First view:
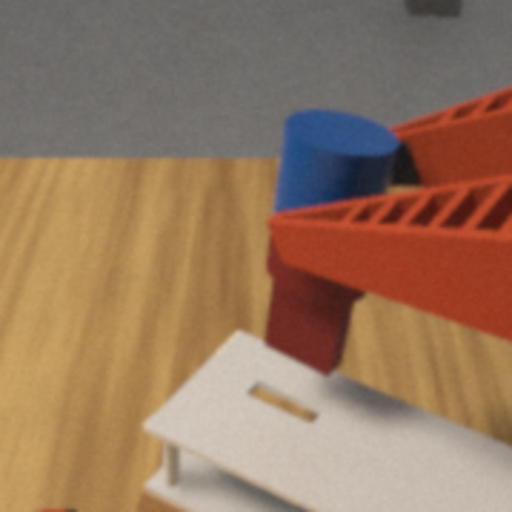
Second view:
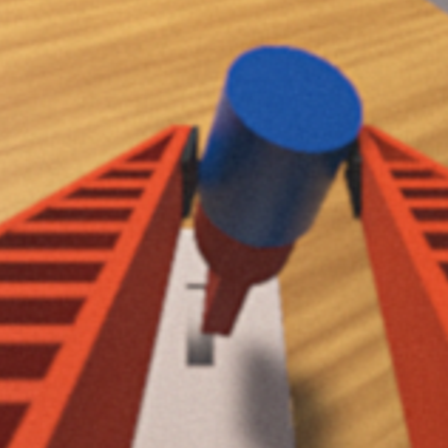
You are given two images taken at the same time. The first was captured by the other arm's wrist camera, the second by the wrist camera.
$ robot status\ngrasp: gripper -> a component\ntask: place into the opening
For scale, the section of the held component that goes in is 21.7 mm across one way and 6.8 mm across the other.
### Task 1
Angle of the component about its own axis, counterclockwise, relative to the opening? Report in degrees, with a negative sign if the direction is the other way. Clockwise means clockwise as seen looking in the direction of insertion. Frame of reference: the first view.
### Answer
-6.0
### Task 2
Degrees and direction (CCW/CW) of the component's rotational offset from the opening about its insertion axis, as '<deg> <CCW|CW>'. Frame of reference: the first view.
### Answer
6.0 CW
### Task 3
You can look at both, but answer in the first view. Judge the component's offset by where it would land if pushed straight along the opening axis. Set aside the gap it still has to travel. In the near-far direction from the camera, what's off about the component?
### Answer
It's too far from the camera.
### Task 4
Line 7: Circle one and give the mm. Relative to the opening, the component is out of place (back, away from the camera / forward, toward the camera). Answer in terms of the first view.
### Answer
Back, away from the camera, 1.2 mm
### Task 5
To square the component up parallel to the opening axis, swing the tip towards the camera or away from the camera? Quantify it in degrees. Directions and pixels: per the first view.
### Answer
away, 5.6°
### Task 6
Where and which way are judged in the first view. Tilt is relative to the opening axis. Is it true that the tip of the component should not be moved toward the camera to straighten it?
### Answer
Yes
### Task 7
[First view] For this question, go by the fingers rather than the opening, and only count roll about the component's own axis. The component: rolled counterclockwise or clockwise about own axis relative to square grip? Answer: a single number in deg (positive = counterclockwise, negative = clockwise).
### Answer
-1.2
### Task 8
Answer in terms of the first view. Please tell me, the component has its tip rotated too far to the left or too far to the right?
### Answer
Too far to the left.
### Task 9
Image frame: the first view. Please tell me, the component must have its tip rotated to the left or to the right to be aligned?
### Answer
To the right.
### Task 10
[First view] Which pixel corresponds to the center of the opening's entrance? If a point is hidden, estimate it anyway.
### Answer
(284, 401)
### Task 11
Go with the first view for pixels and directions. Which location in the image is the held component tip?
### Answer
(301, 356)
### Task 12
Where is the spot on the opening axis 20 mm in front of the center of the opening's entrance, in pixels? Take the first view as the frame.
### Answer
(290, 348)
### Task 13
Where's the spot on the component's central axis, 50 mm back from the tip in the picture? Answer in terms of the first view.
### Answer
(331, 187)
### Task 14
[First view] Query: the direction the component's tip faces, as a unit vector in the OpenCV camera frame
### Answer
[-0.14, 0.78, 0.61]
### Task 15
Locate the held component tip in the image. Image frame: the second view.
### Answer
(217, 294)
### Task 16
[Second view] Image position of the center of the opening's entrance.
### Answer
(200, 323)
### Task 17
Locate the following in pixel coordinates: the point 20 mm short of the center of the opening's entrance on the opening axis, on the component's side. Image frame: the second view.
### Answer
(208, 276)
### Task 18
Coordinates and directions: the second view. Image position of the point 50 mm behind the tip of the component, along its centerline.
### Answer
(274, 147)
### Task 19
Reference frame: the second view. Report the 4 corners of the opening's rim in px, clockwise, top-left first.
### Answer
(186, 283), (213, 284), (215, 366), (185, 366)
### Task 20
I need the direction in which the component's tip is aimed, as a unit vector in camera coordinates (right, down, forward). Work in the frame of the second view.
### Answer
[-0.26, 0.76, 0.60]
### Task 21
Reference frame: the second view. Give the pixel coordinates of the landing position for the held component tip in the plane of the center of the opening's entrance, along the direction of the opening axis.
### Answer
(210, 333)
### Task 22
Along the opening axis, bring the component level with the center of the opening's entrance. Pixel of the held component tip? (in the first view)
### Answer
(296, 400)
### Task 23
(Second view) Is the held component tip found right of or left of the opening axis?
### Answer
right
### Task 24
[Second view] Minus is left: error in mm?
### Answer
2.8 mm
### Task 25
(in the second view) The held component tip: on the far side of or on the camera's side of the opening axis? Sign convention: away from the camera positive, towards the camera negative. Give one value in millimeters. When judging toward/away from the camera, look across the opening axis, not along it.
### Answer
-2.1
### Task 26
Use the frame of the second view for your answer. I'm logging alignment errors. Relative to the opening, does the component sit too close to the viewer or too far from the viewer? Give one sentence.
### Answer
It sits too close to the viewer.
